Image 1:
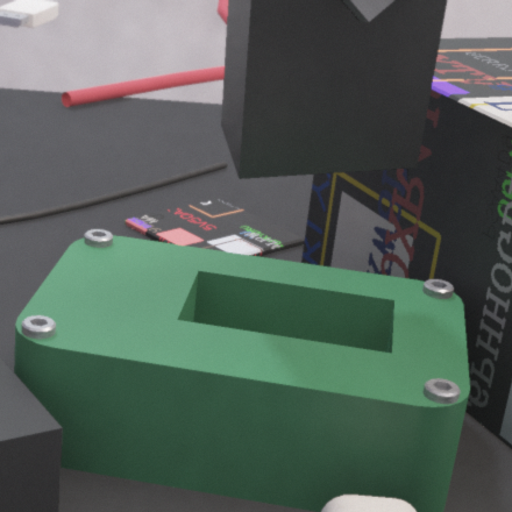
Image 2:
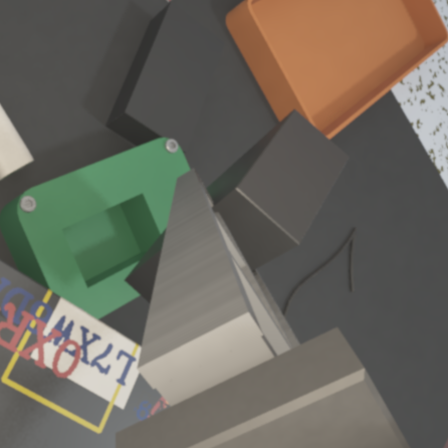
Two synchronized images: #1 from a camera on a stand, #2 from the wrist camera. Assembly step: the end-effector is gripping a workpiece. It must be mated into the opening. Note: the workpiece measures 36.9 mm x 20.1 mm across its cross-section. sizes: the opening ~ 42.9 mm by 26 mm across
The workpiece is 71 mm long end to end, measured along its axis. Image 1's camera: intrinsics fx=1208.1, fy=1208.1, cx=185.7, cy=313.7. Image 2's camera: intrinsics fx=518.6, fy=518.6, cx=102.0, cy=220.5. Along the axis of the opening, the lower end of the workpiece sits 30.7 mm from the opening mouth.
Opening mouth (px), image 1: (289, 309)
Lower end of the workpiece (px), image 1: (317, 147)
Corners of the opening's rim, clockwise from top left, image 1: (198, 270), (394, 300), (392, 353), (177, 319)
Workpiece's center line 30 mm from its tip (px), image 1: (332, 14)
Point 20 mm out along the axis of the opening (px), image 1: (302, 219)
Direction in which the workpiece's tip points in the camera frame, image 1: [-0.03, 0.76, 0.65]
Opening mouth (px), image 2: (116, 238)
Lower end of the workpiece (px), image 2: (171, 264)
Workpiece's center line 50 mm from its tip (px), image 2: (249, 206)
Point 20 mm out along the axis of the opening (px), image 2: (140, 231)
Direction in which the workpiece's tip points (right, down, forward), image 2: [-0.34, 0.41, 0.85]
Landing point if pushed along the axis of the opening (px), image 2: (129, 271)
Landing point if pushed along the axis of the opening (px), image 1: (298, 282)
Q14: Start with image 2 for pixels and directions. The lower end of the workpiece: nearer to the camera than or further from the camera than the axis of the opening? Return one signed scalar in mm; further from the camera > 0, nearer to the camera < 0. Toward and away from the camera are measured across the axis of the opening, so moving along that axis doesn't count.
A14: 3
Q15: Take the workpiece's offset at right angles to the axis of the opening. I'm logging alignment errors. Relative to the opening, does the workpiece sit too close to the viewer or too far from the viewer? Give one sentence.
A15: It sits too far from the viewer.
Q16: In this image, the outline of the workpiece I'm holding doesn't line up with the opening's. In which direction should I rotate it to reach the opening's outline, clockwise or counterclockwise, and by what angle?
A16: Clockwise, 20°.
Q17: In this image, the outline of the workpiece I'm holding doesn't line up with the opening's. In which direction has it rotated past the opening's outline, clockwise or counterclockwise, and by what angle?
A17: Counterclockwise, 20°.
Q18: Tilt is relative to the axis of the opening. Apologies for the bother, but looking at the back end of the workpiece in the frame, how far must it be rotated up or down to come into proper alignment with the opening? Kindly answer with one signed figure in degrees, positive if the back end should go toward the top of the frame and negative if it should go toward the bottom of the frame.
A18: -15°
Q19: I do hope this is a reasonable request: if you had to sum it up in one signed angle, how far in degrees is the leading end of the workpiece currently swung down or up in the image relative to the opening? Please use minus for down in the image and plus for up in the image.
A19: -15°
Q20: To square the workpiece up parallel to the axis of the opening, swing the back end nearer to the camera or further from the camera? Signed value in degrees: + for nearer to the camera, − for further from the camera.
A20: -3
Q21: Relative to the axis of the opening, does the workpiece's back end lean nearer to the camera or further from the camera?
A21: Nearer
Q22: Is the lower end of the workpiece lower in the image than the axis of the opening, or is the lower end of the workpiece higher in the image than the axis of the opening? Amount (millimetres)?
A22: Lower, 15 mm
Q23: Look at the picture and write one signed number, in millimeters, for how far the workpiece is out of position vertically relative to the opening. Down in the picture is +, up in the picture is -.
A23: +15 mm
